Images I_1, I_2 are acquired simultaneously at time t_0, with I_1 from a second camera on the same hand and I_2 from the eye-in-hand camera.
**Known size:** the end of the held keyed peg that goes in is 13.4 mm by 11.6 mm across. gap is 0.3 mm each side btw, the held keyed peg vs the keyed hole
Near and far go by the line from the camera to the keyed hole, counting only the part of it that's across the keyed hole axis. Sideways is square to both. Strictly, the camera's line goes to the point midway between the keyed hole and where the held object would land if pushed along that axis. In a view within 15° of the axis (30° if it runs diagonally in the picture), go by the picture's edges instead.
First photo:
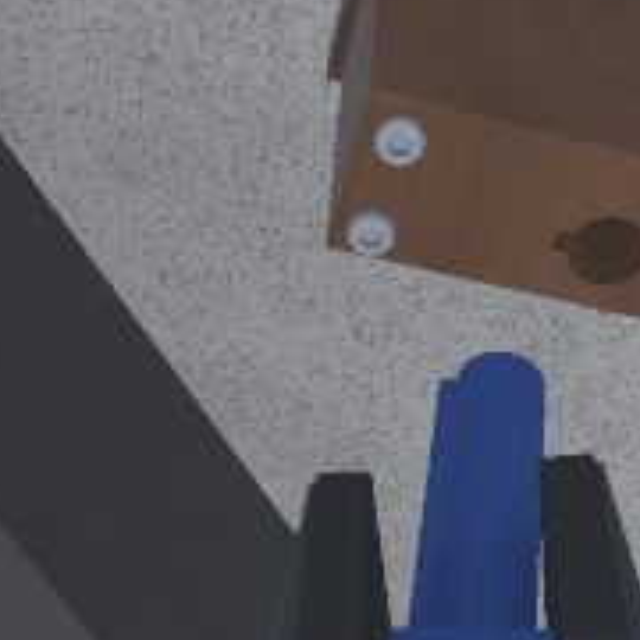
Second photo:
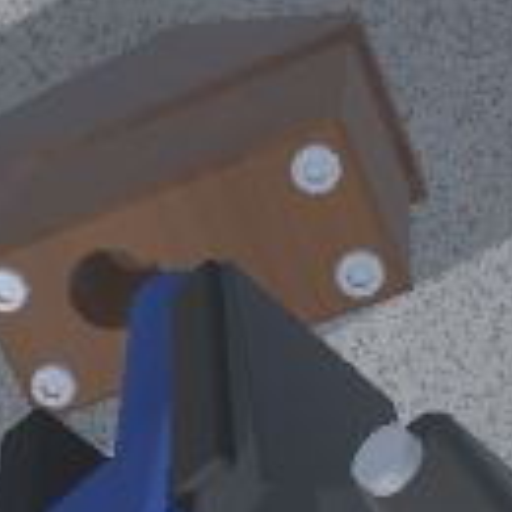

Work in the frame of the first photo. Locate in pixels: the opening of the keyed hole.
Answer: [607, 251]
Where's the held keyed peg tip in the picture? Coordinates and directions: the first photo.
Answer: [500, 384]
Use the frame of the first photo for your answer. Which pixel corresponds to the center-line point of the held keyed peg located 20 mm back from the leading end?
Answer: [492, 491]
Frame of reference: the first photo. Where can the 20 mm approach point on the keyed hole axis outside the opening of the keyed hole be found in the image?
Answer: [619, 346]
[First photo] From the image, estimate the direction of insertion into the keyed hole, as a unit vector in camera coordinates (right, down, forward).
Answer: [0.01, -0.74, 0.67]
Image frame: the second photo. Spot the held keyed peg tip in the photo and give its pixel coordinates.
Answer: [179, 312]
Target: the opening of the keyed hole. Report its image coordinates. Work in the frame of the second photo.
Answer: [110, 290]
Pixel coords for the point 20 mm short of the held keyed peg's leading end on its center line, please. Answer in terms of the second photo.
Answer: [176, 384]
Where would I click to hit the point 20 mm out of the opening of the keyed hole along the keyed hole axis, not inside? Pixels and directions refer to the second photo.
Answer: [84, 344]
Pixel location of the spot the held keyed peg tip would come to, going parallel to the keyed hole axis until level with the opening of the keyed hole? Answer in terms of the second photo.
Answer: [207, 234]
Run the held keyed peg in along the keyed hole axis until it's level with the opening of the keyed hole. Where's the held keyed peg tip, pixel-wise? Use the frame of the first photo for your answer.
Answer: [495, 240]
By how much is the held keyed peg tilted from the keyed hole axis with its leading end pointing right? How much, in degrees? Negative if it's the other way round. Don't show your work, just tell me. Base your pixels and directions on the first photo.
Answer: 4
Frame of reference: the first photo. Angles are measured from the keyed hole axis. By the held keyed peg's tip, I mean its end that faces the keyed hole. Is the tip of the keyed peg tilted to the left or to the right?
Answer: The tip is tilted to the right.
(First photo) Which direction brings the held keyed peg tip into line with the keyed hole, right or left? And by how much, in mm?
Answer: right, 15.6 mm
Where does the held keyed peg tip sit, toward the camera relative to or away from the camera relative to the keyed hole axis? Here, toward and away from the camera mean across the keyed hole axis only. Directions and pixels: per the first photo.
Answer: toward
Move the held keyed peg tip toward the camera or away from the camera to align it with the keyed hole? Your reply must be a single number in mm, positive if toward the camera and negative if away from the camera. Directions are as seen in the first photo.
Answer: -3.9
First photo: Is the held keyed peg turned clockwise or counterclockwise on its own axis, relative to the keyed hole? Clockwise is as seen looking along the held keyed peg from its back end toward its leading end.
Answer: counterclockwise
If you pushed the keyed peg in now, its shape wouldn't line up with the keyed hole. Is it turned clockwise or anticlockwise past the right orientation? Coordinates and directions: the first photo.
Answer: It's turned anticlockwise past it.
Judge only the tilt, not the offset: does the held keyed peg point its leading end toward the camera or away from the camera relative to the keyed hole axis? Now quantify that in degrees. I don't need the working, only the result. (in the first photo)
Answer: away, 5°
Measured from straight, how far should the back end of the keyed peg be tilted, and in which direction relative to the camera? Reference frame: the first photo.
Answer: 5°, away from the camera
